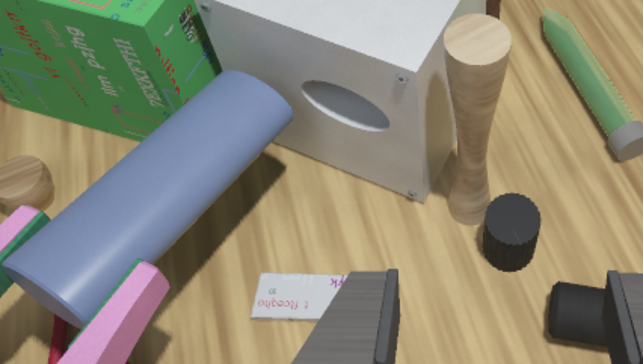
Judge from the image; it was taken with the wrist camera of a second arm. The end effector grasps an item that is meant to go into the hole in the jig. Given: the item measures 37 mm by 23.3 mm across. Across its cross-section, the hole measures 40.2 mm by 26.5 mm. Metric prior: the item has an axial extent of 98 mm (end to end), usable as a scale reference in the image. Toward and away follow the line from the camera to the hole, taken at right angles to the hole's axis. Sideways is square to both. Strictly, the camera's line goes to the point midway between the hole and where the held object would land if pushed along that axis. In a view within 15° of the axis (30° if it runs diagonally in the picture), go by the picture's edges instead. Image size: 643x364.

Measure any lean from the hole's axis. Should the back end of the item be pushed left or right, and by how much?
Right, 8°
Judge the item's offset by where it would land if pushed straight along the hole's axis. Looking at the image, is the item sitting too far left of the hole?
Yes
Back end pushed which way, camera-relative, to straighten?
Away from the camera.
